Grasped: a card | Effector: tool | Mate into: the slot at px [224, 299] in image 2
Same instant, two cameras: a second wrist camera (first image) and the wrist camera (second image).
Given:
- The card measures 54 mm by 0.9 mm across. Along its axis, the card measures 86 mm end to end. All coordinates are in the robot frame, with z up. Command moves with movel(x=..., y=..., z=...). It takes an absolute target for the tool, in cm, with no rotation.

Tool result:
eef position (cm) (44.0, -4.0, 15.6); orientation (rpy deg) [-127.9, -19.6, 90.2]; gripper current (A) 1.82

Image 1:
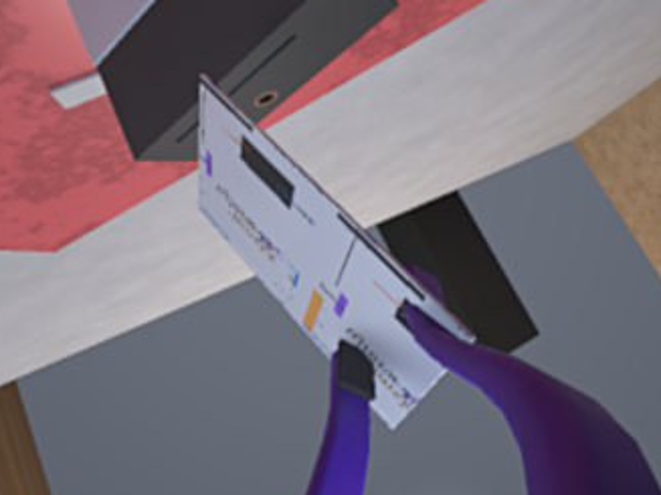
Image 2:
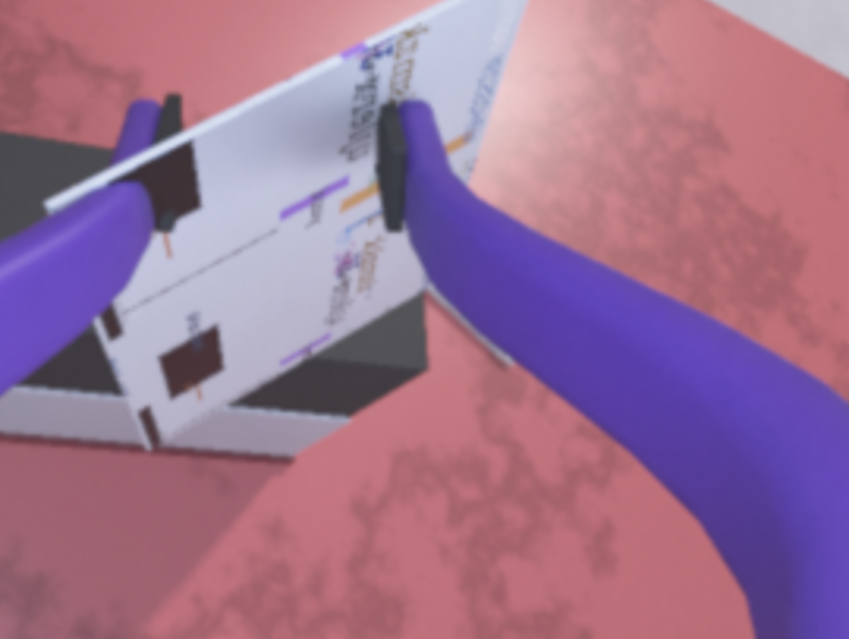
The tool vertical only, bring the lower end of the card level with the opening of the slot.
movel(x=44.0, y=-4.0, z=14.0)
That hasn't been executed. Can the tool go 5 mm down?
movel(x=44.0, y=-4.0, z=15.1)
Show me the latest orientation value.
[-127.9, -19.6, 90.2]
